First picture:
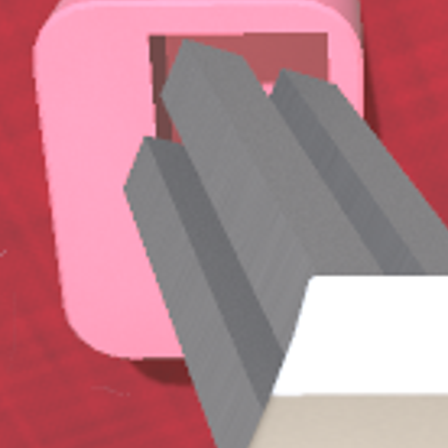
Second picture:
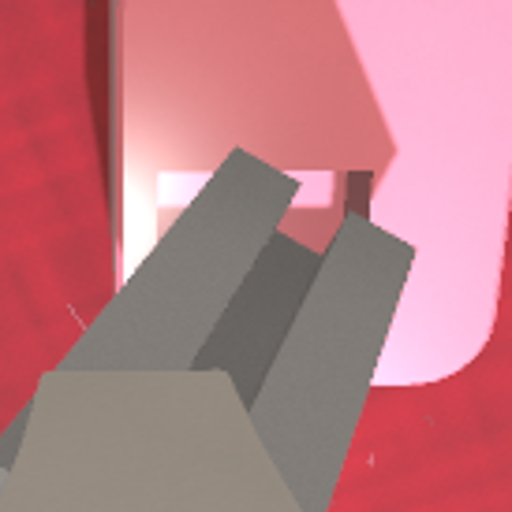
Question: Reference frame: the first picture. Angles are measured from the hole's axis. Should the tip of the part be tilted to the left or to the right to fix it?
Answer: The tip should be tilted to the right.

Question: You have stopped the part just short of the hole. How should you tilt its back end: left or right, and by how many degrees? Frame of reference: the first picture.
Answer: Left, 19°

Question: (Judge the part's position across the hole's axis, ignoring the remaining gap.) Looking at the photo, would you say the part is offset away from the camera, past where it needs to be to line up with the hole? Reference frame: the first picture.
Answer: Yes

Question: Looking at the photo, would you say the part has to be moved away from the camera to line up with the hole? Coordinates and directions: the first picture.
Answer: No

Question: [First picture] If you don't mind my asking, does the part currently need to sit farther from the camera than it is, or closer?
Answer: closer

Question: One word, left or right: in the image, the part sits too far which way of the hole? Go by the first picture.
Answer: left

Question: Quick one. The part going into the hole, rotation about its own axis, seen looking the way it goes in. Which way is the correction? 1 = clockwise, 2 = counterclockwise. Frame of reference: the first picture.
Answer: 2

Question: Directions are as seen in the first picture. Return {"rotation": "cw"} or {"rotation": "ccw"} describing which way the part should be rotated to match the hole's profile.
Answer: {"rotation": "ccw"}

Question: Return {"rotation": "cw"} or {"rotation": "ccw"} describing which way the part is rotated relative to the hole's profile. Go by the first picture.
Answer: {"rotation": "cw"}
